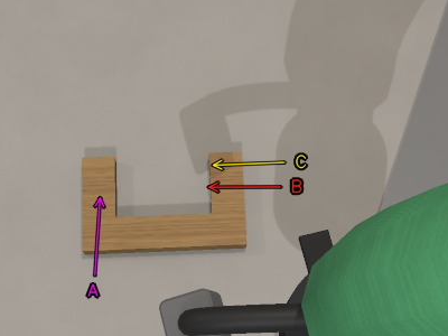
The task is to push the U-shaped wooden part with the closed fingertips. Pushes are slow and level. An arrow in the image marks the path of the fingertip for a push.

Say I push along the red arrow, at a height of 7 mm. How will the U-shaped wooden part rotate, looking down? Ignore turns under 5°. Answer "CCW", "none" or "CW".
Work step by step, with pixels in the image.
The push goes from (280, 186) to (209, 187).
In the image, it goes mostly left.
The center of mass is at (164, 212).
The push's line passes above the center of mass.
Pushing left, above the center of mass, turns it counterclockwise.
Answer: CCW
